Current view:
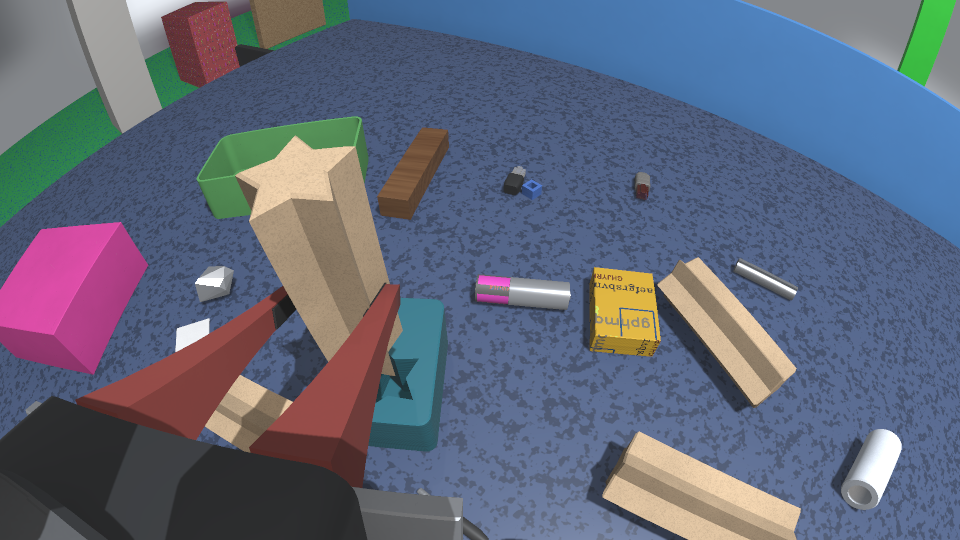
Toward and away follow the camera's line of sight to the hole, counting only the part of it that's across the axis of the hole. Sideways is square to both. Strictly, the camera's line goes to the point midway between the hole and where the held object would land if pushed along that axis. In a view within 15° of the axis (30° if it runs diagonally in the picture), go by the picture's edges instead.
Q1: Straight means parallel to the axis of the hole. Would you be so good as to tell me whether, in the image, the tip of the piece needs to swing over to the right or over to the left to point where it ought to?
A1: It needs to swing 2° over to the left.
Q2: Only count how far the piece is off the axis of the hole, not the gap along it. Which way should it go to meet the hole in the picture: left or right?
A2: Right
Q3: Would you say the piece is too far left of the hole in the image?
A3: Yes
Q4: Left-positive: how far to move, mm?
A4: -4.9 mm
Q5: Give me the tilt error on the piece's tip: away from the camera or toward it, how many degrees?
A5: Away from the camera, 4°
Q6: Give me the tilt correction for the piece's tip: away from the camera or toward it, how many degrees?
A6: Toward the camera, 4°
